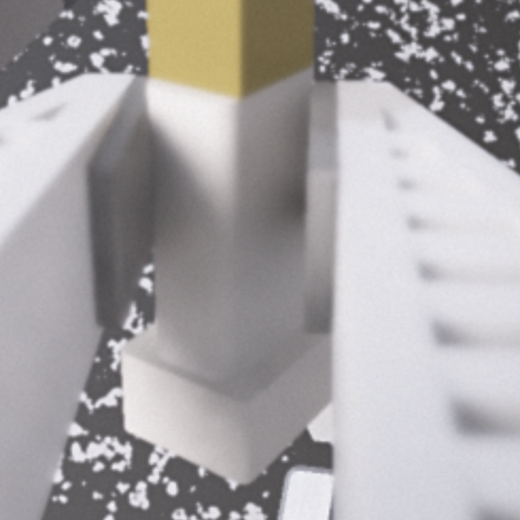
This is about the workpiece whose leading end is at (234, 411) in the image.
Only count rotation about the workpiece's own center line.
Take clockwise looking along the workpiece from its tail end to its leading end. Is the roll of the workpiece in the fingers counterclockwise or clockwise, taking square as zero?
Clockwise

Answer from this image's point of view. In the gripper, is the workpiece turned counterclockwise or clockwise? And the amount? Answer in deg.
31 degrees clockwise
